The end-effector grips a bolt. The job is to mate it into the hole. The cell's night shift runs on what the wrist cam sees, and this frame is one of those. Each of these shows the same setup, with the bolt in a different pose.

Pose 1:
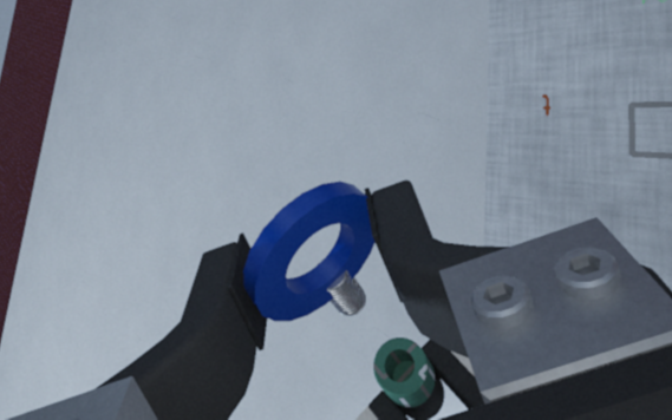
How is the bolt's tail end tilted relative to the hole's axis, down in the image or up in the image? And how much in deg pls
0 deg
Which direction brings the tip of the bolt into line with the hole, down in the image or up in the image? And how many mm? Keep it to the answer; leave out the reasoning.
0.0 mm
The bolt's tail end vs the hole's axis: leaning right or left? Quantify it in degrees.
0 deg

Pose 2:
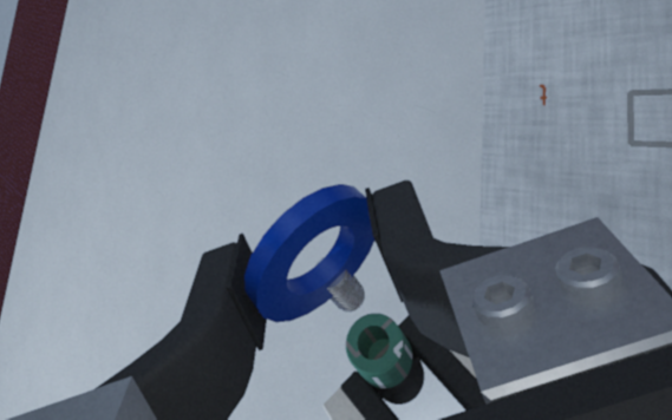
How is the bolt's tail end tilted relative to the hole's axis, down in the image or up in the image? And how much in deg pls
3 deg down
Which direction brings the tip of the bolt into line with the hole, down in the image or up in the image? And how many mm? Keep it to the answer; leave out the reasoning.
0.3 mm down
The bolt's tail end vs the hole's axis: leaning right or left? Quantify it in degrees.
1 deg right

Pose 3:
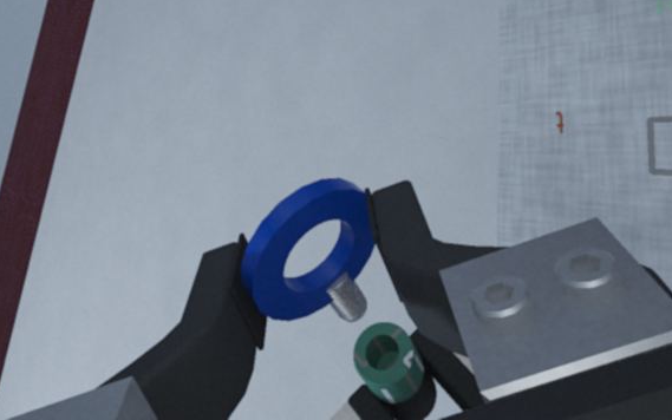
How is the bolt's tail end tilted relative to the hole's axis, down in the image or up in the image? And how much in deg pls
0 deg
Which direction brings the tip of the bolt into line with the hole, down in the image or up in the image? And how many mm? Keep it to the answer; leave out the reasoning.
0.1 mm down
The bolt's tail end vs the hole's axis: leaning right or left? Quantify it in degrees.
0 deg

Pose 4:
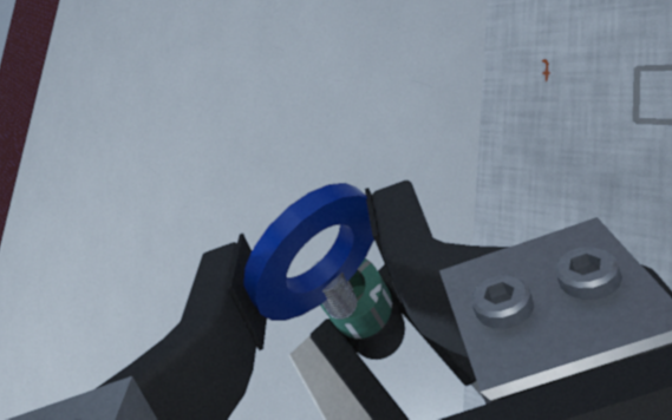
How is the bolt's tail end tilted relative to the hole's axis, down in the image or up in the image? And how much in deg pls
1 deg up
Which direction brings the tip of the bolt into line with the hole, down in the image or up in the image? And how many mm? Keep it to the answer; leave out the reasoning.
3.5 mm up
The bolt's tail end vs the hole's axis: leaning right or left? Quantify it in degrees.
4 deg right

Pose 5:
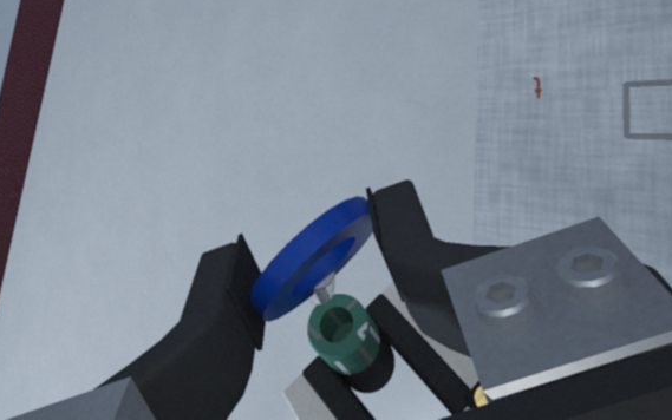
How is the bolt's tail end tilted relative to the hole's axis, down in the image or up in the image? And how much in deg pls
11 deg down
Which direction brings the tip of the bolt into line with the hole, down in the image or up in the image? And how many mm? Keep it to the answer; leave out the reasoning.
2.7 mm down
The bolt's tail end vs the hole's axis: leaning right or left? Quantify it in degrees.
18 deg right

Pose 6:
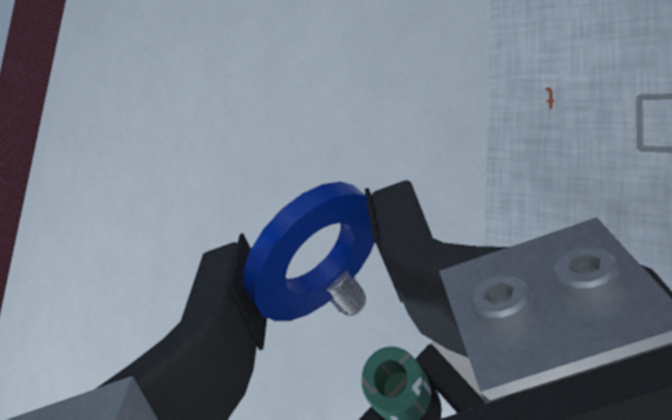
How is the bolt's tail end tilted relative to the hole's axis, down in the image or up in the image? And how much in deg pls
0 deg
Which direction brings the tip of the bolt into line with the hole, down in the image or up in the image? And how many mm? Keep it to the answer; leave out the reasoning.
6.9 mm down
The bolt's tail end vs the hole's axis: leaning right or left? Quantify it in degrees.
0 deg

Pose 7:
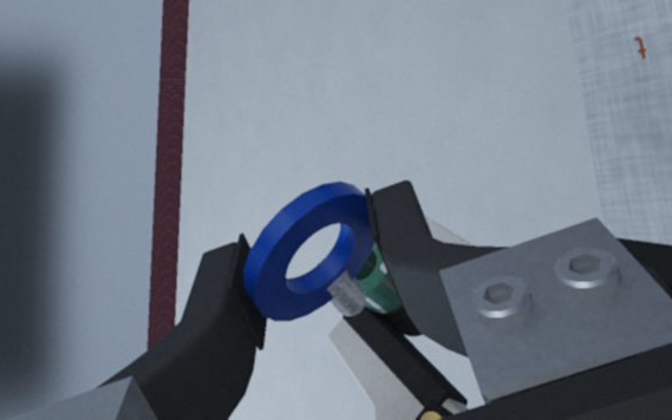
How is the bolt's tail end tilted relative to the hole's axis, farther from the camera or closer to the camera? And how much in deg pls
15 deg closer
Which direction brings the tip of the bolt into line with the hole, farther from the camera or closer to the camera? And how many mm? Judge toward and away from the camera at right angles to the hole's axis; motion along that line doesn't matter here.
9.8 mm farther
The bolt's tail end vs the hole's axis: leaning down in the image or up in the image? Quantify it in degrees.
8 deg up

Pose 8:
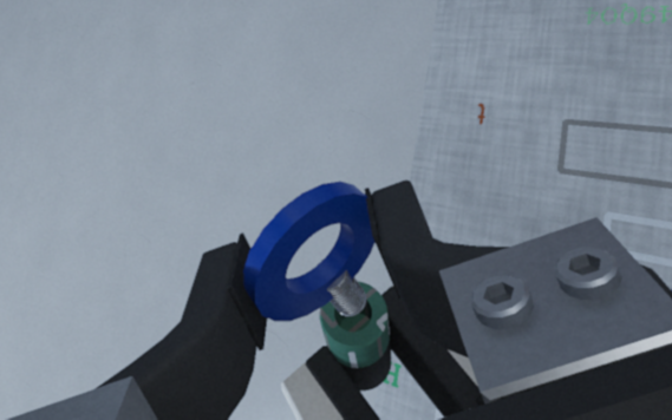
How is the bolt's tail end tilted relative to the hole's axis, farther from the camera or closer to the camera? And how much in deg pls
0 deg
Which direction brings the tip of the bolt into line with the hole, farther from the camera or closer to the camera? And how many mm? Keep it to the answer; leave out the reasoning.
1.2 mm closer
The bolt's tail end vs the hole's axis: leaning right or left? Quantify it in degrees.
12 deg left
